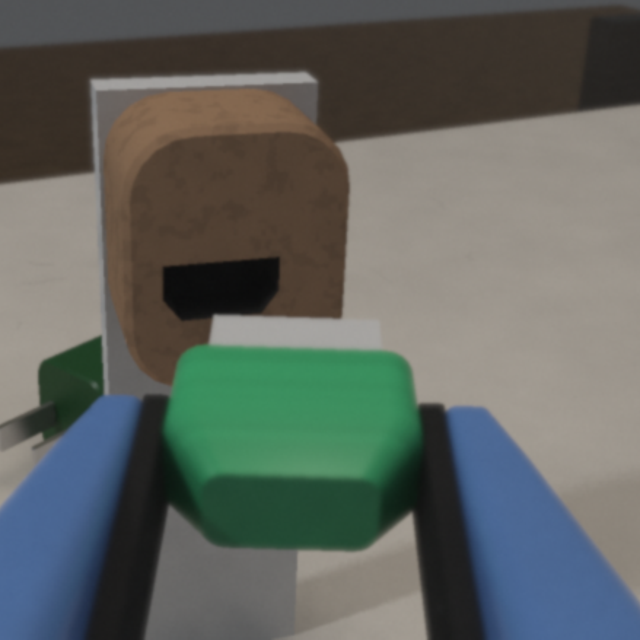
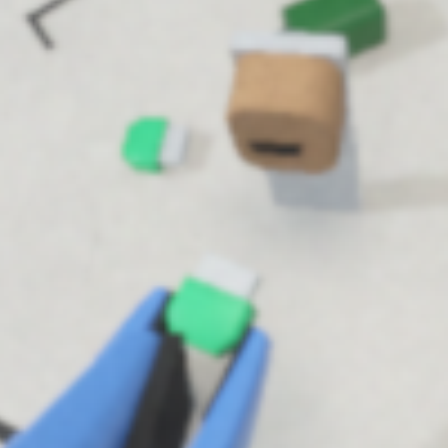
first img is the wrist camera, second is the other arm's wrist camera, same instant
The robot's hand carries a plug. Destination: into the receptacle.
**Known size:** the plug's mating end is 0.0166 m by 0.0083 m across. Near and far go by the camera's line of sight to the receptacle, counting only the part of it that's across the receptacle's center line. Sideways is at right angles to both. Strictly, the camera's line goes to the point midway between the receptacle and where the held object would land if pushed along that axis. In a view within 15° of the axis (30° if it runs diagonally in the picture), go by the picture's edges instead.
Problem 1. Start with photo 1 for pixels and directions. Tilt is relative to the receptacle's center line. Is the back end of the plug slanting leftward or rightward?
It slants leftward.

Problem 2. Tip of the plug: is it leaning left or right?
Right.

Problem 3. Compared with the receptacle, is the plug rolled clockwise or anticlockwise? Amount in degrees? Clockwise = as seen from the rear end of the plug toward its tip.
1 deg anticlockwise

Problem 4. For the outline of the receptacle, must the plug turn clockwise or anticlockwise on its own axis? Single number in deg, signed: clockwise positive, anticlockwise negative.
1

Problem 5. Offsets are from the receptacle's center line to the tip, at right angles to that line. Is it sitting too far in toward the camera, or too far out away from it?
Too far in toward the camera

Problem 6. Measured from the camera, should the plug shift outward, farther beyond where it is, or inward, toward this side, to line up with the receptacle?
Outward
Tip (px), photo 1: x=295, y=351
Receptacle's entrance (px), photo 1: x=221, y=289
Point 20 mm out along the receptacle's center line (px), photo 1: x=256, y=353
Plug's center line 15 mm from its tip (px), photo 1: x=292, y=438
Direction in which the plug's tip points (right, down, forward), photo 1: [0.02, -0.48, 0.88]
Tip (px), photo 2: x=235, y=266
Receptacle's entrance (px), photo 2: x=275, y=149
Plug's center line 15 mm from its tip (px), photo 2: x=212, y=314
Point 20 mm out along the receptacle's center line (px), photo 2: x=265, y=207
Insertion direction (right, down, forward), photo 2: [0.11, -0.91, 0.40]
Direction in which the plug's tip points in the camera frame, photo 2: [0.40, -0.87, 0.29]
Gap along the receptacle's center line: 45.0 mm
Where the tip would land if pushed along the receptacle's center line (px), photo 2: x=261, y=126
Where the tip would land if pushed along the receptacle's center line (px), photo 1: x=203, y=203

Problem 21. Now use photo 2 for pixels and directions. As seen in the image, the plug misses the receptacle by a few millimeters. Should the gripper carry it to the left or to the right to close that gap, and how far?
To the right, 5.5 mm

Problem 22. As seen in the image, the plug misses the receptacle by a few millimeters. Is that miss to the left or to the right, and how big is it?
To the left, 5.5 mm

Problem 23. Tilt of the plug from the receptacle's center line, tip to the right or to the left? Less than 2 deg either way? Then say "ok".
Right
